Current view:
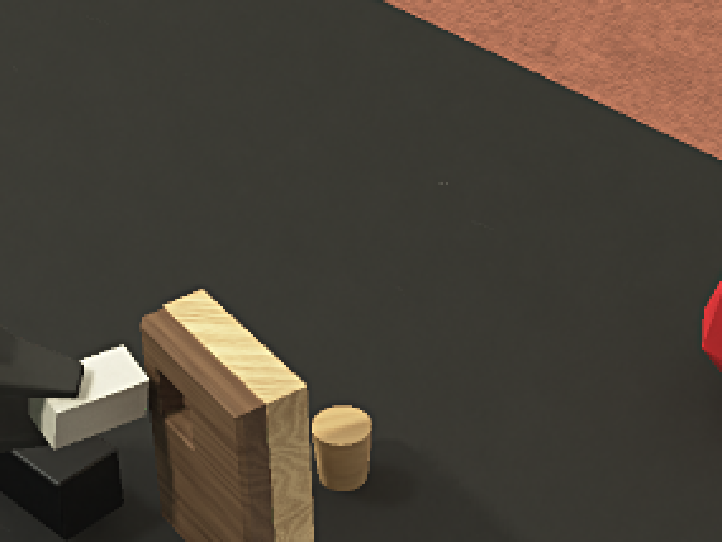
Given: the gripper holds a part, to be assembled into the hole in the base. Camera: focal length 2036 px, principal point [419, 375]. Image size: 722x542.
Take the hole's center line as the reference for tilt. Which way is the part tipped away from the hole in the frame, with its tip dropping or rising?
dropping

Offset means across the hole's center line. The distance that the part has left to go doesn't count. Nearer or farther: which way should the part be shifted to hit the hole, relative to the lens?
Nearer

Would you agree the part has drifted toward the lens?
No

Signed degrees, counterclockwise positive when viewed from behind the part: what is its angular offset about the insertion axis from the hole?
-11

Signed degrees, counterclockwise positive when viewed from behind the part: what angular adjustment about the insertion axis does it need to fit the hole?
+11

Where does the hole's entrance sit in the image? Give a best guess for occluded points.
[173, 407]

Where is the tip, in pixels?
[134, 380]

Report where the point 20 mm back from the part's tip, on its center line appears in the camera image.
[81, 399]

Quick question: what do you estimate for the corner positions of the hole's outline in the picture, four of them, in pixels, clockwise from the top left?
[155, 368], [187, 400], [191, 447], [160, 415]

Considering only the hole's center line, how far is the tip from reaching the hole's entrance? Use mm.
3.7 mm

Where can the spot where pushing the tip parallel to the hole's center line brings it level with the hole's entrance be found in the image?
[143, 376]
